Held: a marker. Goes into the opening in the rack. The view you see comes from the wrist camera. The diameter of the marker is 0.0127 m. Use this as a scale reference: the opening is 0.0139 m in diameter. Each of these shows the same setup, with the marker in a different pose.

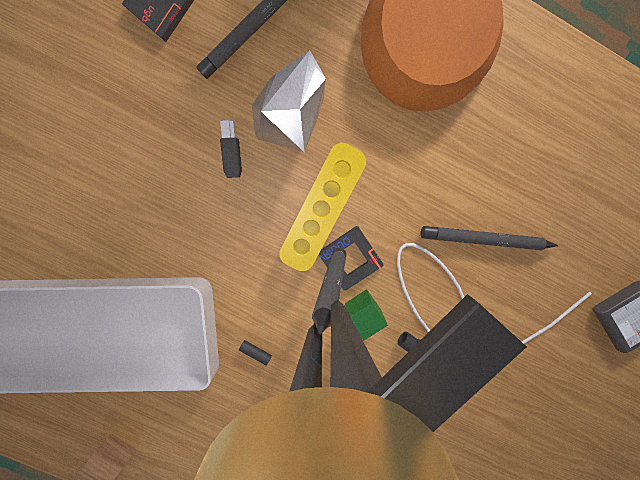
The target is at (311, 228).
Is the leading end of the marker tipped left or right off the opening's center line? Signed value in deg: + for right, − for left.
6
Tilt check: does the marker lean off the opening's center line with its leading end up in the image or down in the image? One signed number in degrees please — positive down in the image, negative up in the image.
-3
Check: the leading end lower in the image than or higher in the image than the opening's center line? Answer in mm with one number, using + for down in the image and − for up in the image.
21.2
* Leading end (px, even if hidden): (339, 254)
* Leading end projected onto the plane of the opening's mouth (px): (338, 251)

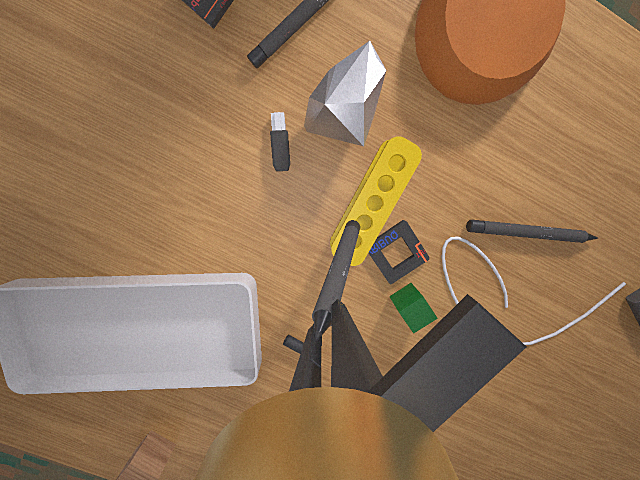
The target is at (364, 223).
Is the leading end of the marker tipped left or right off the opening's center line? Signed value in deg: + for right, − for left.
14
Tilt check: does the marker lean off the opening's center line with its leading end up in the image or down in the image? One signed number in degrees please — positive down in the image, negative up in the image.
-14
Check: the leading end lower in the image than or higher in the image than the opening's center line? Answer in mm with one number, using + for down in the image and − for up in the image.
0.1
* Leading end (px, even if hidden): (353, 226)
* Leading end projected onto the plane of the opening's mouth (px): (350, 223)

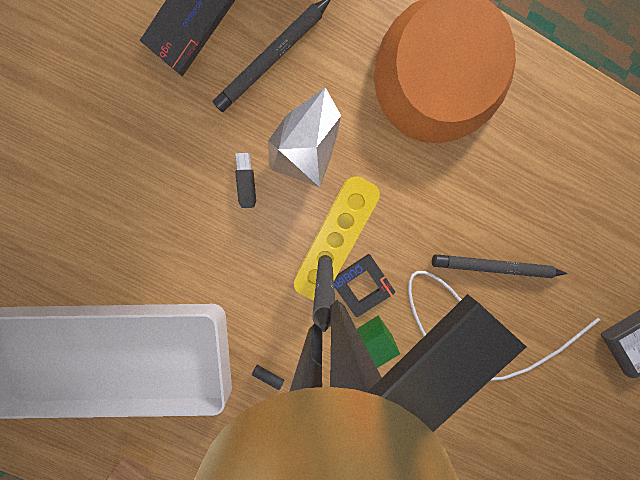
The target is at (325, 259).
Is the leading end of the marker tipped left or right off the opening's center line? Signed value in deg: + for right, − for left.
0
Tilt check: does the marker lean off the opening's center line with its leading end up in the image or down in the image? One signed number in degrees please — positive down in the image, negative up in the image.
0
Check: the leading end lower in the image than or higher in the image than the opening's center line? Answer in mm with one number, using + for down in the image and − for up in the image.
0.0
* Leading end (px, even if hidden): (325, 261)
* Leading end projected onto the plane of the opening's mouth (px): (325, 259)

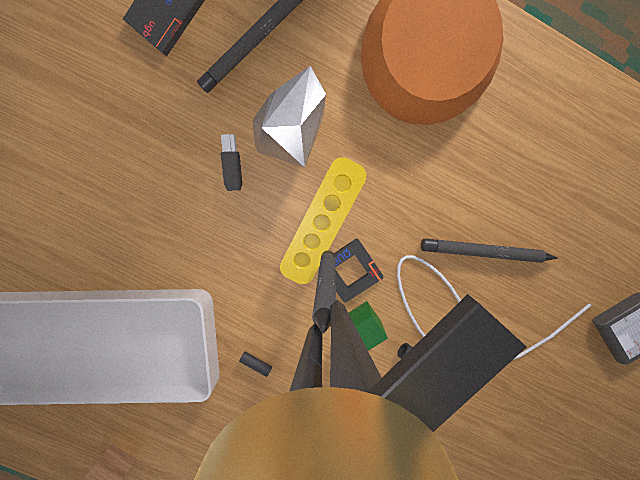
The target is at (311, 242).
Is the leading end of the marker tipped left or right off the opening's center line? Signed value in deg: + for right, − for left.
1
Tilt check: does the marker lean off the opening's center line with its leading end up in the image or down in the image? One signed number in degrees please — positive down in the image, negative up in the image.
-2
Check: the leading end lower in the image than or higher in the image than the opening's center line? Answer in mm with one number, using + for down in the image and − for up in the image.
11.8
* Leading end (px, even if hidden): (328, 256)
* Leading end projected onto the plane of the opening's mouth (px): (328, 254)

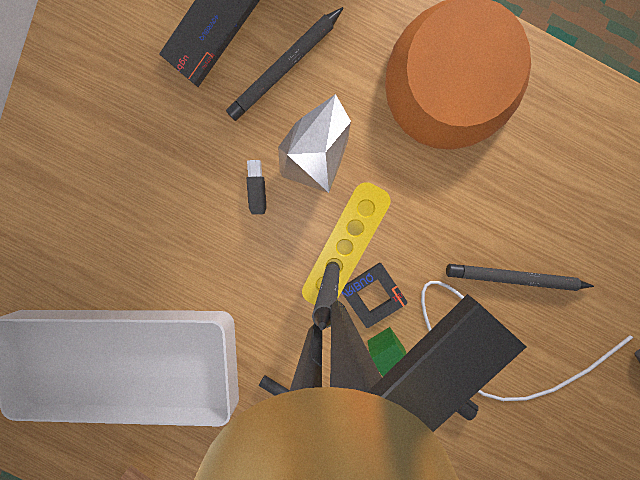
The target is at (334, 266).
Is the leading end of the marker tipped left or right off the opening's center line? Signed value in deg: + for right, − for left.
0
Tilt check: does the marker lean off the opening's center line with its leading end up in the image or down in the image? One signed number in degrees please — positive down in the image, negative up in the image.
0
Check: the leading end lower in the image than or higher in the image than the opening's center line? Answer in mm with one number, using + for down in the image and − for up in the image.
1.1
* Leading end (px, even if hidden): (332, 268)
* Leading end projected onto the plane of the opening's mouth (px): (332, 267)

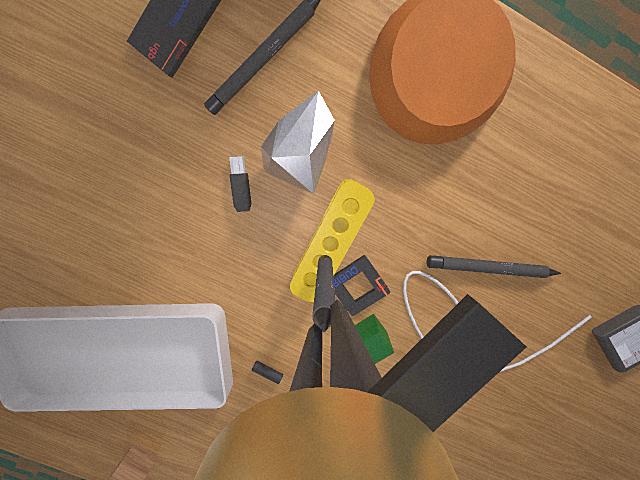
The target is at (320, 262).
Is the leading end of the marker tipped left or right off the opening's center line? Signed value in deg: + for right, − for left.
0
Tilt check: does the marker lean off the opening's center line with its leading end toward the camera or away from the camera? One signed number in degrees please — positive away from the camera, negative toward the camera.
4
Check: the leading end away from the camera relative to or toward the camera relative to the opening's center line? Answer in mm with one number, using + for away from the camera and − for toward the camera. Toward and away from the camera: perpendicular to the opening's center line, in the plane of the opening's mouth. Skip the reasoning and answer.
-5.3
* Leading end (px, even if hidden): (325, 261)
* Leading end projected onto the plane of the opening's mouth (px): (325, 257)

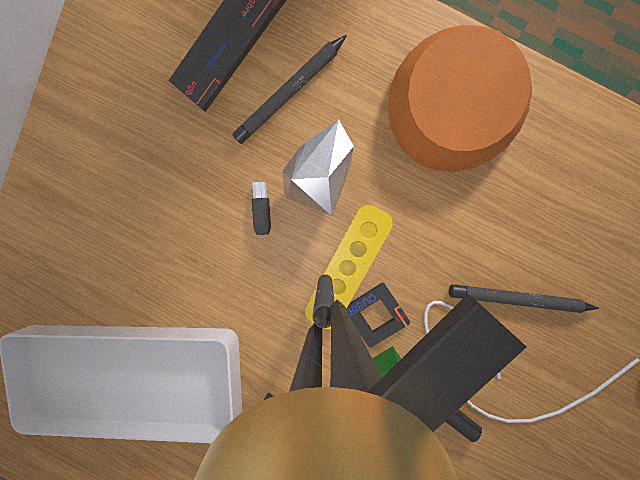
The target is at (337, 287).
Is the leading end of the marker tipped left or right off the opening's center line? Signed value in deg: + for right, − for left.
-5
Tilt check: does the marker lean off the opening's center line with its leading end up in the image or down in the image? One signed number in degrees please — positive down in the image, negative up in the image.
5
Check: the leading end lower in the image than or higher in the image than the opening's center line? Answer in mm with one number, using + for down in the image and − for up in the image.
-6.4
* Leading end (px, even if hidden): (325, 281)
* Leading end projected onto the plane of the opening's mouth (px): (325, 280)

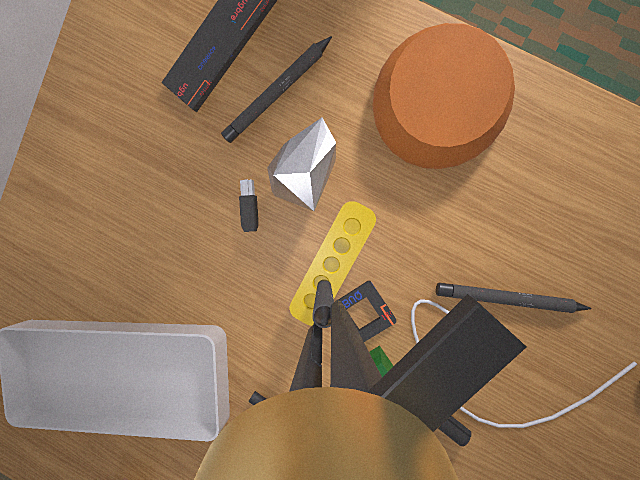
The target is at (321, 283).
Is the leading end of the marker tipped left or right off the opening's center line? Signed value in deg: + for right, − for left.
-7
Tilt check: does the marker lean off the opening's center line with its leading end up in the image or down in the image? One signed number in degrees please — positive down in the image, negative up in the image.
5
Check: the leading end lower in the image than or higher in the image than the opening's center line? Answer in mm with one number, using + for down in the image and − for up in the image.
1.6
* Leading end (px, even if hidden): (324, 286)
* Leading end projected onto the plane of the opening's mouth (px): (324, 285)
